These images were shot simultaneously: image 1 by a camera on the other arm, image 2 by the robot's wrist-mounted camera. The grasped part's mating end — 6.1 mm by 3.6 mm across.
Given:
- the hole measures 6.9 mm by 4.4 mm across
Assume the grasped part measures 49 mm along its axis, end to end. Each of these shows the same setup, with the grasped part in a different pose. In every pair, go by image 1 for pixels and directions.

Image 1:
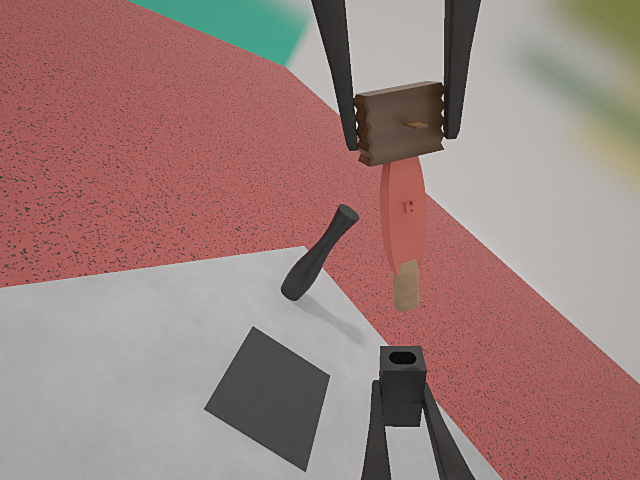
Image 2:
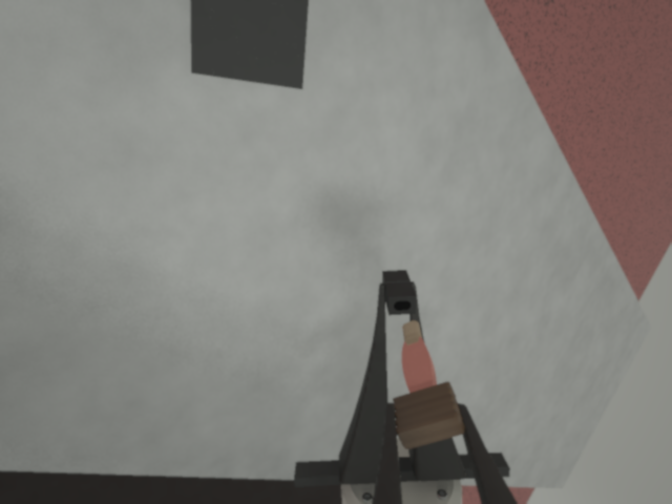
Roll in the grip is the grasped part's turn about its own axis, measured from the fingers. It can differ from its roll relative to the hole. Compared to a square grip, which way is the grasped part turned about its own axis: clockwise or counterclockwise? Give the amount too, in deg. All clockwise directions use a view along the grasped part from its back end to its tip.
Counterclockwise, 22°

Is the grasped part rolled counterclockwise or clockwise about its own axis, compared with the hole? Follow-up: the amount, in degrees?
Counterclockwise, 22°

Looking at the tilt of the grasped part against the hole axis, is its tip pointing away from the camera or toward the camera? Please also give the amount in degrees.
Toward, 2°

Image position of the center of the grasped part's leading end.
[406, 305]

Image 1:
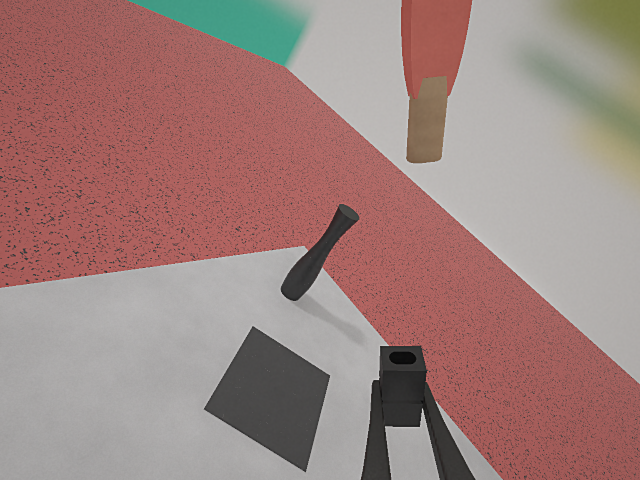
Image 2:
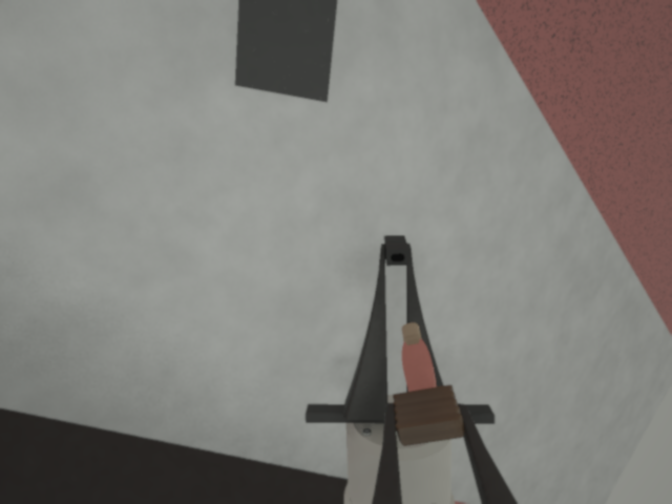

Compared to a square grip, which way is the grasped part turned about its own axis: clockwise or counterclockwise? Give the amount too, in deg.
Counterclockwise, 12°

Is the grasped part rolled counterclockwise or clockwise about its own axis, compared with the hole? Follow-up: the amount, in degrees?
Counterclockwise, 12°

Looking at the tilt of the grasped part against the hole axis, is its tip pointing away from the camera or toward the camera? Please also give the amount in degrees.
0°

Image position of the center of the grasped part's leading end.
[423, 159]

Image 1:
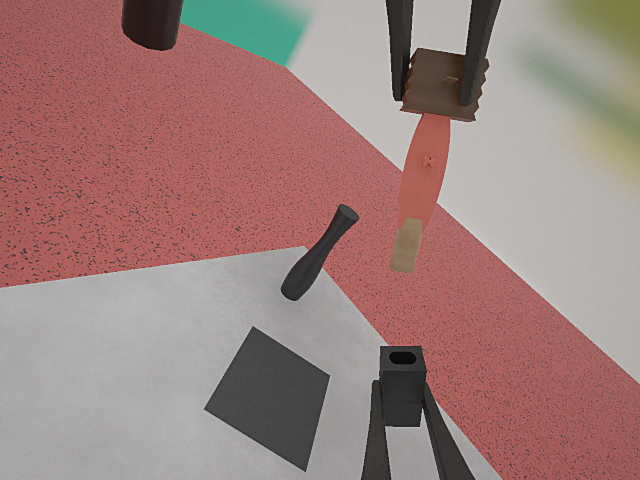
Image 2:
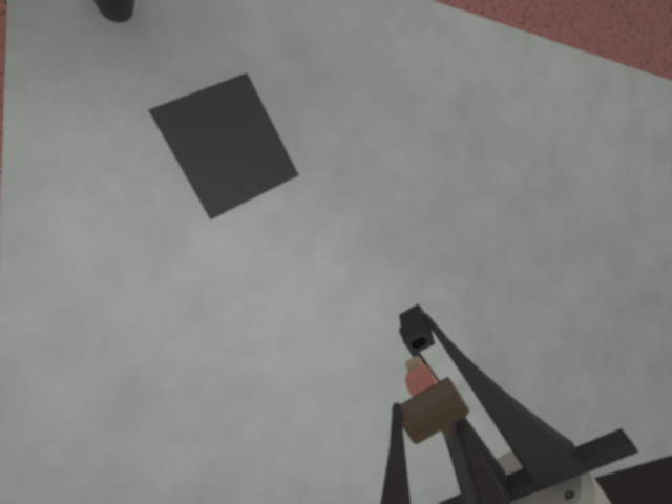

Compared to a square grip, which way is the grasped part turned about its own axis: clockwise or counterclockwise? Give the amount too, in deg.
Counterclockwise, 31°

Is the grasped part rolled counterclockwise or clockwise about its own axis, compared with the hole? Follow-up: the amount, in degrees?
Clockwise, 2°

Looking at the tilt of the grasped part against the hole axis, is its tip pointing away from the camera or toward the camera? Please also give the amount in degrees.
Toward, 19°

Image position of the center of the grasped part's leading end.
[400, 270]
